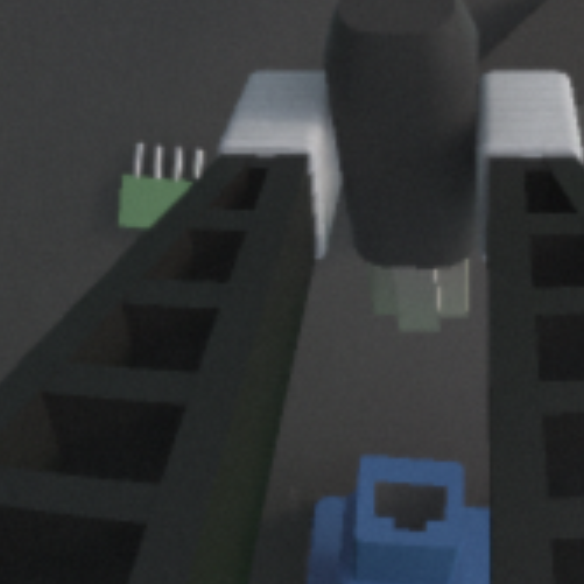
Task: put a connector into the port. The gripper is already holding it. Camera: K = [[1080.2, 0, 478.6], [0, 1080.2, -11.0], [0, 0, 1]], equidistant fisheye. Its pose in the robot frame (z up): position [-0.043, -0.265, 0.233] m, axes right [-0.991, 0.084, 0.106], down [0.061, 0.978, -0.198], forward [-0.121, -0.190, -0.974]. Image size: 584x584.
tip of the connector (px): (420, 294)
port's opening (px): (410, 501)
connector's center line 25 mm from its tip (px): (410, 179)
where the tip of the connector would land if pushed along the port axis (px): (388, 497)
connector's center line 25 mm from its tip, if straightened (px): (443, 151)

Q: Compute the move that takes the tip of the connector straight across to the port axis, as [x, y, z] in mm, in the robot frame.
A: [-3.5, 0.8, 0.2]

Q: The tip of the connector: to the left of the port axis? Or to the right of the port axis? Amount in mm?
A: left, 3.6 mm

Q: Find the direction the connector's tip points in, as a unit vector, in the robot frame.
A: [-0.04, 0.58, -0.82]

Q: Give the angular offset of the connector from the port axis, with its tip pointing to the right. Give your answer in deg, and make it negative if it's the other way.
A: +7

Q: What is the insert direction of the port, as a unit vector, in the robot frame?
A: [0.12, 0.69, -0.71]

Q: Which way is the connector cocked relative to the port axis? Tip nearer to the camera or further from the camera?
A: further

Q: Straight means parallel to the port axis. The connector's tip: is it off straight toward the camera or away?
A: Away, by 11°.
